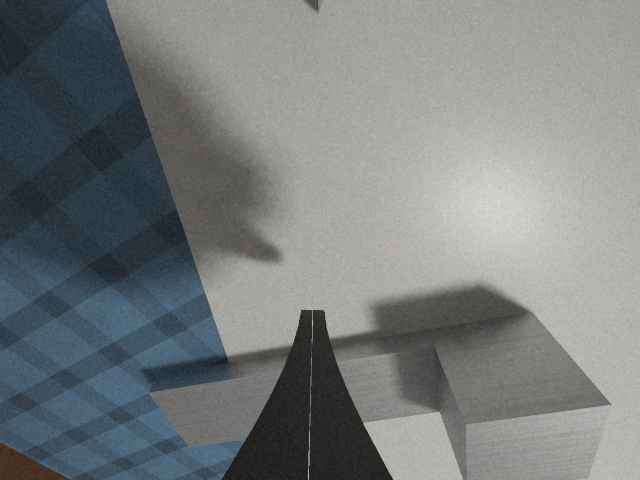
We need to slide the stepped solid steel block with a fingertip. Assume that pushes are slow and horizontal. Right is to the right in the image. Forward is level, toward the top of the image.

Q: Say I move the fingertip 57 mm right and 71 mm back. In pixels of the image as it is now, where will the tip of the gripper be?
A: (449, 444)

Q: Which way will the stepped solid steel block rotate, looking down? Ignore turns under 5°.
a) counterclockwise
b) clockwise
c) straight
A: c
